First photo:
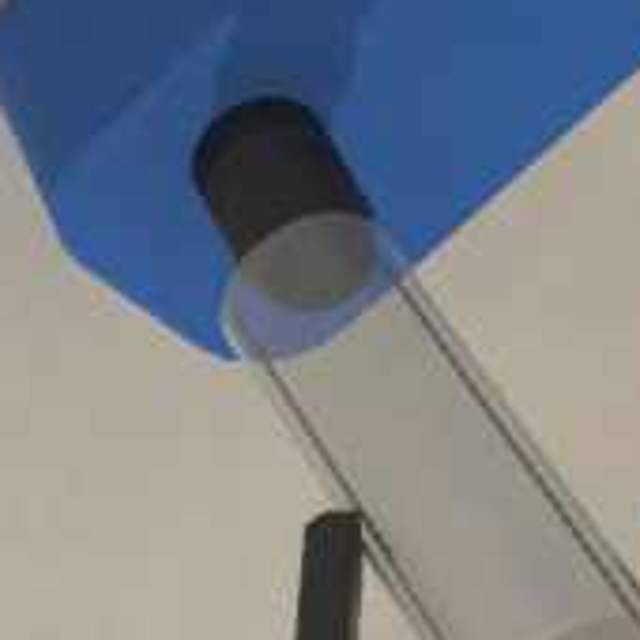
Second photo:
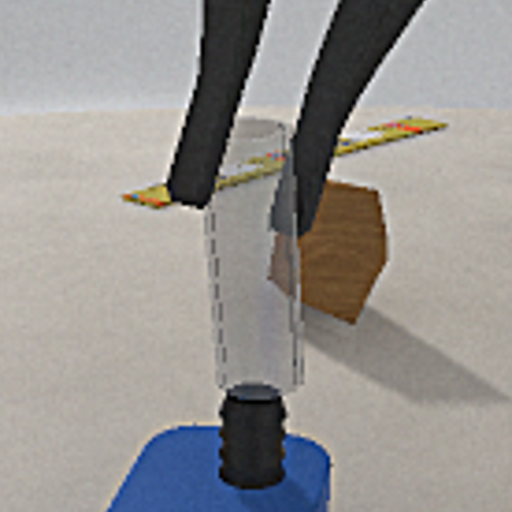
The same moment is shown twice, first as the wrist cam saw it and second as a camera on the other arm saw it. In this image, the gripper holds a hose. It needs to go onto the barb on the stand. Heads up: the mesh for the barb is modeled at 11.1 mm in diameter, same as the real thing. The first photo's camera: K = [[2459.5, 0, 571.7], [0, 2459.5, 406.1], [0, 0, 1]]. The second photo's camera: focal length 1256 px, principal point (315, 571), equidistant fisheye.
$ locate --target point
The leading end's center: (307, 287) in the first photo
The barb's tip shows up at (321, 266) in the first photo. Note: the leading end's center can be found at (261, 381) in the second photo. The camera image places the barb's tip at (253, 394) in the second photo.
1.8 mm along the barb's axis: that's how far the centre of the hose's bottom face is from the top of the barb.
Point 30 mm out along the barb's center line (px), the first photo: (472, 538)
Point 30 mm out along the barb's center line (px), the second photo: (257, 213)
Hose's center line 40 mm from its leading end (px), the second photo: (244, 138)
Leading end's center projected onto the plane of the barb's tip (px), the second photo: (260, 391)
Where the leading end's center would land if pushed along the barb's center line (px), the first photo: (299, 272)

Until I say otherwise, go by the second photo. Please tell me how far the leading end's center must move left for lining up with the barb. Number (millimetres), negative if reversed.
1

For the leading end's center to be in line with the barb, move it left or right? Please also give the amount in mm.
Left, 1 mm

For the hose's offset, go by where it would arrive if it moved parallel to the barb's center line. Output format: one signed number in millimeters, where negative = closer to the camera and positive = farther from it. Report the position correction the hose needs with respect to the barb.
-1

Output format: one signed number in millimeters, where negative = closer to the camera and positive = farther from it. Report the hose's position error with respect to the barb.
1

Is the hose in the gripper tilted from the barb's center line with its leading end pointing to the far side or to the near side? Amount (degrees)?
Far side, 2°

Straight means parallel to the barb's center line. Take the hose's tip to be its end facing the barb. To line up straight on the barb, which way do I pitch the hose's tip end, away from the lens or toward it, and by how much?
Toward the lens, 2°
